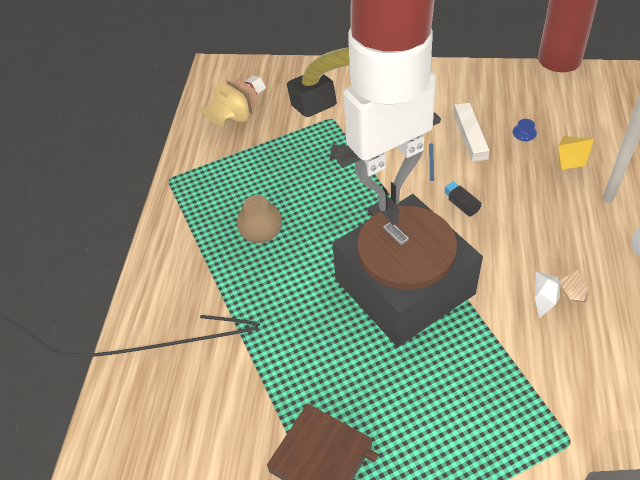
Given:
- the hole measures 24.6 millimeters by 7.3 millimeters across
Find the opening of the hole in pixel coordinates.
(396, 232)

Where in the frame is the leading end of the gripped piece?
(388, 216)

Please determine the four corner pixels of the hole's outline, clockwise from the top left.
(385, 226), (391, 222), (407, 238), (401, 241)

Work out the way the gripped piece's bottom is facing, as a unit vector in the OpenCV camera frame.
[0.06, 0.63, 0.77]

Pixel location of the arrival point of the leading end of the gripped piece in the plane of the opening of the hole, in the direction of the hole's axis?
(388, 233)

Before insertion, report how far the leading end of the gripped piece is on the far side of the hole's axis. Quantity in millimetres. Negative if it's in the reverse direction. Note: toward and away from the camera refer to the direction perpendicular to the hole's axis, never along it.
-1.8

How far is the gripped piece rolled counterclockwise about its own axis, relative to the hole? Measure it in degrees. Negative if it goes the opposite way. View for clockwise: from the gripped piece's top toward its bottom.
-5

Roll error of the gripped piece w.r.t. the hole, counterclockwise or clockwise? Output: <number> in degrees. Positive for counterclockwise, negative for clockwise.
-5

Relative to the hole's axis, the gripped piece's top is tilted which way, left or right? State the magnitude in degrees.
0 degrees
